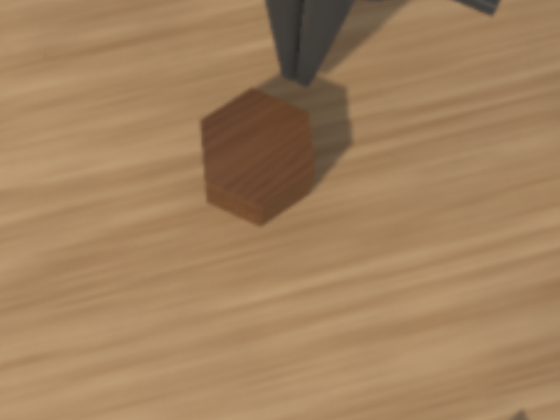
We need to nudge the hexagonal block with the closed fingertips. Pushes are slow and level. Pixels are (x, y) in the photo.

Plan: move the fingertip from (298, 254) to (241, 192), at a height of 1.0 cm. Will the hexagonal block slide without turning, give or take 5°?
No.
